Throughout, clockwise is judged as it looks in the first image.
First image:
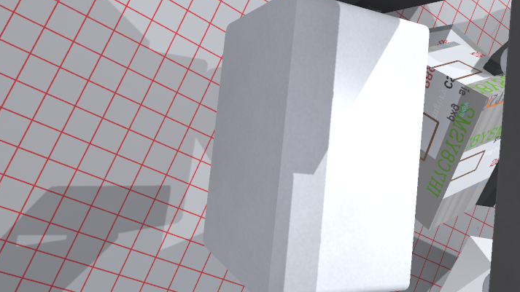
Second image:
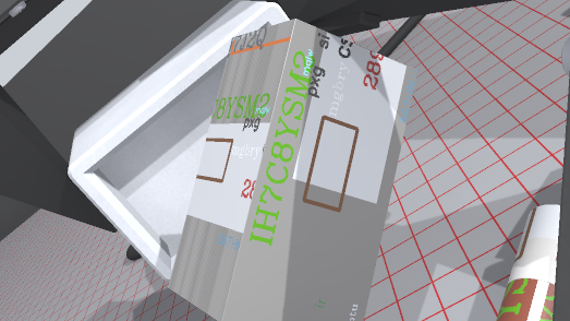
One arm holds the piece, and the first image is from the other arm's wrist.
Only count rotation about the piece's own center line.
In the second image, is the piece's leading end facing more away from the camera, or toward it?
Away
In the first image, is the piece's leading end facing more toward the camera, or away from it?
Toward
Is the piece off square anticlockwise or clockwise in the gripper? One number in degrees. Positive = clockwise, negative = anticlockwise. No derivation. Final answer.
-9
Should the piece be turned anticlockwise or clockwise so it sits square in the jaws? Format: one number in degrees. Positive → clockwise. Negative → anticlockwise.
9
